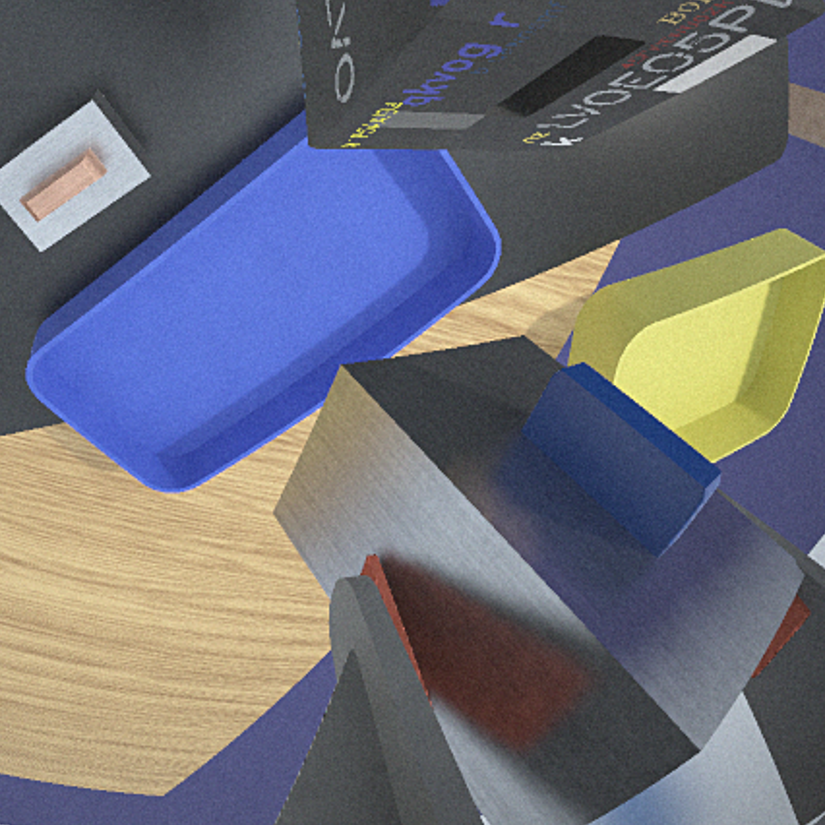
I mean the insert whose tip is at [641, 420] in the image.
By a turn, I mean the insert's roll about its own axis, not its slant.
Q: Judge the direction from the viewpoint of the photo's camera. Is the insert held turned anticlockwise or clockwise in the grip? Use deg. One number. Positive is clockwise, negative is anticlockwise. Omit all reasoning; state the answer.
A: -20

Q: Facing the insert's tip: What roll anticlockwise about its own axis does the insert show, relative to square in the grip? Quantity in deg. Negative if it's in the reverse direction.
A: 20
